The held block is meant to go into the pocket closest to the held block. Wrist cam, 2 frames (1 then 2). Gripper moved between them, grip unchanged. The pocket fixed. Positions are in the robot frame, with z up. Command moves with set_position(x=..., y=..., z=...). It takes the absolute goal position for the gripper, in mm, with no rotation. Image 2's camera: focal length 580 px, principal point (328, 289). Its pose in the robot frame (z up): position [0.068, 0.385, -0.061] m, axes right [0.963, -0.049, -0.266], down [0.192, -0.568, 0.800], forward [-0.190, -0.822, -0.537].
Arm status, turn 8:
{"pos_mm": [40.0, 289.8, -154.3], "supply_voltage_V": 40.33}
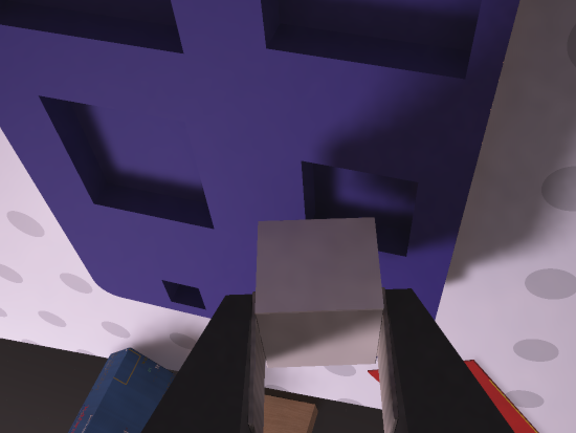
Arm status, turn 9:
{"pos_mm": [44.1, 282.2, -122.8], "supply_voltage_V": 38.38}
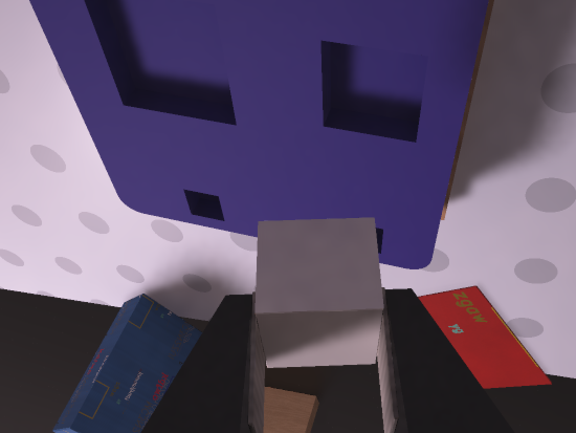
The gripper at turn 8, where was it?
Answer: [40.0, 289.8, -154.3]

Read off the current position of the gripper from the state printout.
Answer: [44.1, 282.2, -122.8]

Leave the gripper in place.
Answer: set_position(x=44.1, y=282.2, z=-122.8)
